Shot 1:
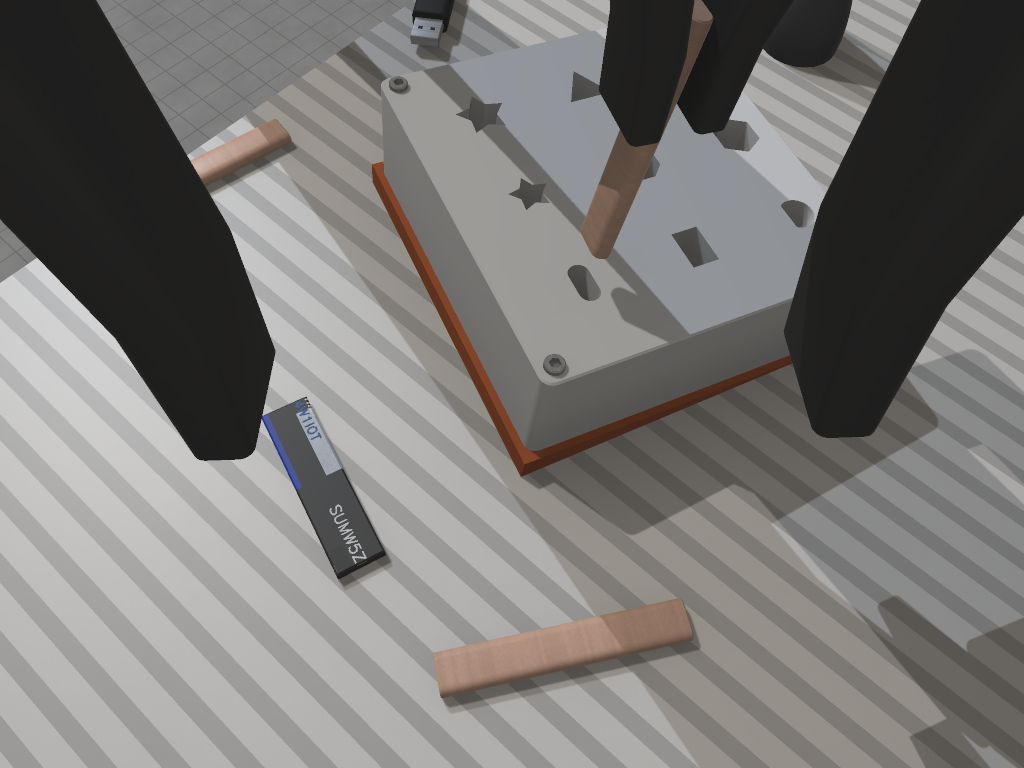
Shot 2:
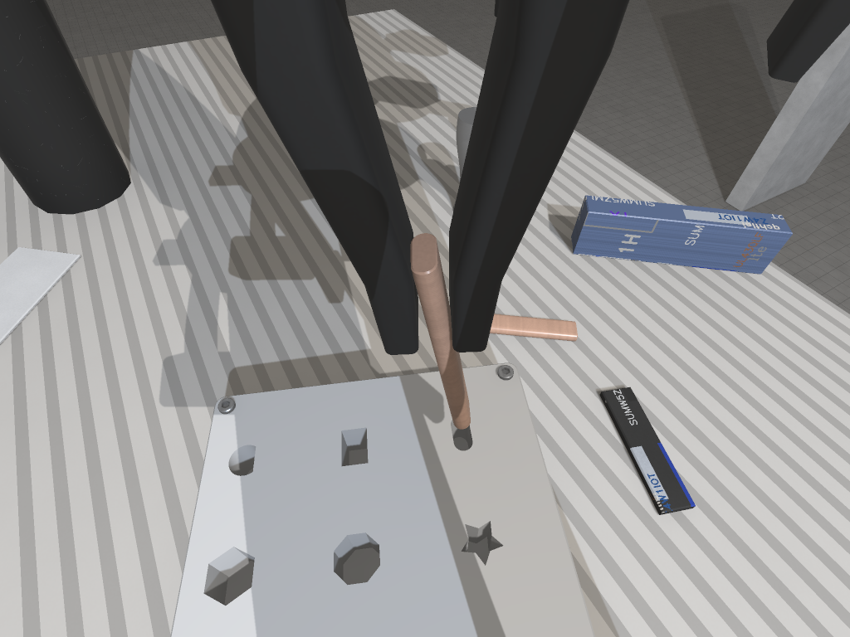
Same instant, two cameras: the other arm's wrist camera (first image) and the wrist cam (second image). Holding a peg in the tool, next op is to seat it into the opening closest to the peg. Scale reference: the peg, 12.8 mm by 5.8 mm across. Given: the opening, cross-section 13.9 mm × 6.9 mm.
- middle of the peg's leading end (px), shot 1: (594, 243)
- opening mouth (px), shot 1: (584, 282)
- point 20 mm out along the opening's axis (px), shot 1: (596, 239)
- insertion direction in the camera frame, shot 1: [-0.10, 0.51, 0.86]
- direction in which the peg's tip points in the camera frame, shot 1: [-0.21, 0.56, 0.80]
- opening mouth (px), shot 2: (461, 433)
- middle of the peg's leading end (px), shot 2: (461, 412)
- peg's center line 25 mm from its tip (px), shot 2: (452, 373)
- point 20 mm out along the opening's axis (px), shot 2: (462, 405)
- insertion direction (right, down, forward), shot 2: [0.04, 0.64, 0.77]
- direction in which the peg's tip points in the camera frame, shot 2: [0.17, 0.61, 0.77]
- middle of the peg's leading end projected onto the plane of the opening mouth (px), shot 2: (460, 435)
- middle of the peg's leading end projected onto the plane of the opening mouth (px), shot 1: (584, 280)
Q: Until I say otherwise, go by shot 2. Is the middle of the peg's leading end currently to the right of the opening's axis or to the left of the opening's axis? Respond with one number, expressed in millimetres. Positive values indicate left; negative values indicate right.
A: 0.4
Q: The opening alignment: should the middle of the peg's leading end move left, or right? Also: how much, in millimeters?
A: 0.4 mm right
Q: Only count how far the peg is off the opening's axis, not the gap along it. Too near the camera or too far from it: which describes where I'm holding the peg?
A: Too near the camera.
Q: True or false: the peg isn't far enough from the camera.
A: True
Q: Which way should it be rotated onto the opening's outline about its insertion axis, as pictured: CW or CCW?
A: CCW
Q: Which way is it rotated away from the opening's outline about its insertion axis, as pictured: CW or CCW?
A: CW
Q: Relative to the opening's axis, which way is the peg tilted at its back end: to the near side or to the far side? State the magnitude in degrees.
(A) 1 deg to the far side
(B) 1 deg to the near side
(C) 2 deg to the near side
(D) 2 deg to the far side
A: C
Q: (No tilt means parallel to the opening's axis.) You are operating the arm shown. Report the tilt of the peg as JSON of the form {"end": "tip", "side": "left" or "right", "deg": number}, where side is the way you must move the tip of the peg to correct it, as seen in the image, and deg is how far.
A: {"end": "tip", "side": "left", "deg": 7}
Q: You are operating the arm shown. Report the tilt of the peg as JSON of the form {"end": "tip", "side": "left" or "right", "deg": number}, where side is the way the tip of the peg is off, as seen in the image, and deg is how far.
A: {"end": "tip", "side": "right", "deg": 7}
